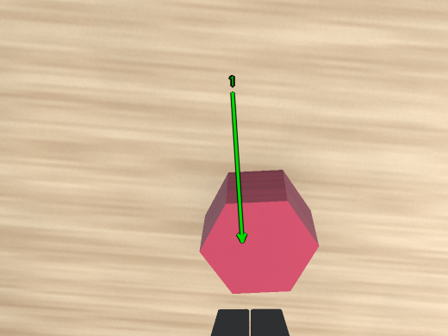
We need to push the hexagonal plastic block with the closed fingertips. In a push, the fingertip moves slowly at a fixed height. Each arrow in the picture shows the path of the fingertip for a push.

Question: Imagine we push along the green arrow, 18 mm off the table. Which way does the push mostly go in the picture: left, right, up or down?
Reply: down

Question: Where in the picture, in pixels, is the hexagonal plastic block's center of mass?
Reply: (258, 229)

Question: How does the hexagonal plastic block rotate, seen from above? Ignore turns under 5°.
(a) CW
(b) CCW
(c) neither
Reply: b
